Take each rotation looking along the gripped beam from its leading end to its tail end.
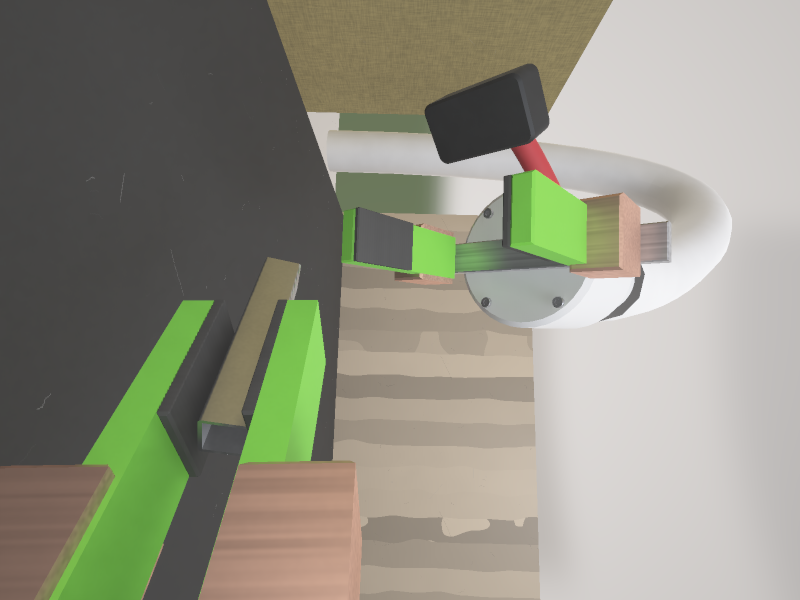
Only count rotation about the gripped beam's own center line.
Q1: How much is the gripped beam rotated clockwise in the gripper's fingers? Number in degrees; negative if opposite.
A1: -14.8
